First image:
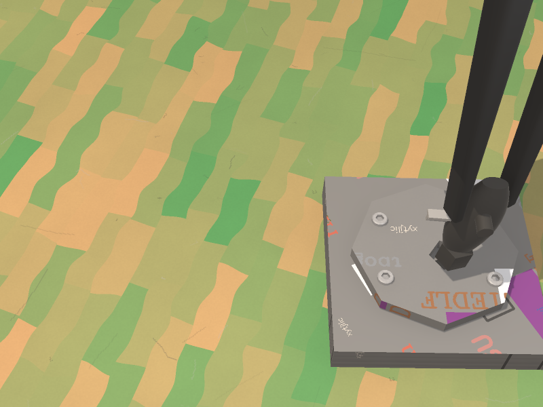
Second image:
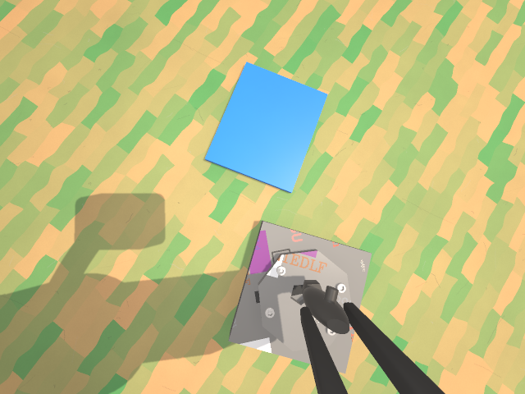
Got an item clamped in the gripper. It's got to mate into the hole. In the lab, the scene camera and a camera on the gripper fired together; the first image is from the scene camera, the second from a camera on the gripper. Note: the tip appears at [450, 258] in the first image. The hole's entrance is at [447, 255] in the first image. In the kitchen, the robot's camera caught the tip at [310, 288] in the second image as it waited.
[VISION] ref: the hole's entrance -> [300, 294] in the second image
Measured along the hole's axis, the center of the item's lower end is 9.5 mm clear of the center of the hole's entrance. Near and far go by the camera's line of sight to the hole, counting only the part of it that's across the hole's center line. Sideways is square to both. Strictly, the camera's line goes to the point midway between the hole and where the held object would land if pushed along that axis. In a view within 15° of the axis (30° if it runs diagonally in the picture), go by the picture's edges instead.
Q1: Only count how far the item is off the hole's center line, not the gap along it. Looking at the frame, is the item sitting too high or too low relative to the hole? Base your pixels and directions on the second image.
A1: Too high
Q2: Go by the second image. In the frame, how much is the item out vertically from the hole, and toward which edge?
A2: 6.9 mm, toward the top edge
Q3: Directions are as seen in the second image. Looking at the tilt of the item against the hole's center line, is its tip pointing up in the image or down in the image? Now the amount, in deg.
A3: down, 4°
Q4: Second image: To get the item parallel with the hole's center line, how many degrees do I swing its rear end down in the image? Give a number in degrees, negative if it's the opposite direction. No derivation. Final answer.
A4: 4
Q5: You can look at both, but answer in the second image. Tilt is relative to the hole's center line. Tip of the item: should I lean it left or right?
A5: Left.
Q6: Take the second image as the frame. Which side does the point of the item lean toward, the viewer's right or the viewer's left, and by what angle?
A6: The viewer's right, 4°
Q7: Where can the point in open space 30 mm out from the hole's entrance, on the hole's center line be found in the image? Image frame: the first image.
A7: [465, 208]
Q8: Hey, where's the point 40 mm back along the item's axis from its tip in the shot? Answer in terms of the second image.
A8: [332, 318]
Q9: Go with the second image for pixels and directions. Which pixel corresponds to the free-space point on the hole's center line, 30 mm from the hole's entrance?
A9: [315, 318]
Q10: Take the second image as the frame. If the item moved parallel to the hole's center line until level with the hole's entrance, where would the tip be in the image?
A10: [306, 282]
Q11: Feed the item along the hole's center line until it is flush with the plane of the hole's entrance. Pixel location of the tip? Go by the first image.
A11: [445, 272]
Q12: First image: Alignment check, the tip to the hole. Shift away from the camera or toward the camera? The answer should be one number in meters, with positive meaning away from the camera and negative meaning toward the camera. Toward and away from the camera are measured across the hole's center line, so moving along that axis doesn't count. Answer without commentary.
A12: 0.0077
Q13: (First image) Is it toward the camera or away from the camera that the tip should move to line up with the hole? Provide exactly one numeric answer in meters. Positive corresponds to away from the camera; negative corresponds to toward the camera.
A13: 0.0077
